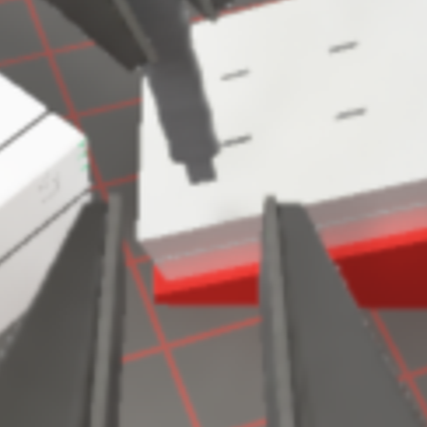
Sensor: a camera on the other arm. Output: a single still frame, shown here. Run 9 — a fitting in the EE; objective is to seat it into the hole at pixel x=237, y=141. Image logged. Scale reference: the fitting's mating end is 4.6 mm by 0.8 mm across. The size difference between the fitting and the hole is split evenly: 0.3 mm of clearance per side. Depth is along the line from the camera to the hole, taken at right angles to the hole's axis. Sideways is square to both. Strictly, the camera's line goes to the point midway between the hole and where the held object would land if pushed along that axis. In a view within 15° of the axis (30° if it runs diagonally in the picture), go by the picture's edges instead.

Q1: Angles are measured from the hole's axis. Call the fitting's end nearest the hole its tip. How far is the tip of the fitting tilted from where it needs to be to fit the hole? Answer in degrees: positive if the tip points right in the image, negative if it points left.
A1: -10°
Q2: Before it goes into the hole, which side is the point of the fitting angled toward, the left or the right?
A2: It's angled toward the left.
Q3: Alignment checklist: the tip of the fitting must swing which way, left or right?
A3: right
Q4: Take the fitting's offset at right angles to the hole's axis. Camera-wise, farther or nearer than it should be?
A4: Nearer
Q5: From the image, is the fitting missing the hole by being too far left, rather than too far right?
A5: Yes
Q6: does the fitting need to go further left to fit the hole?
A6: no
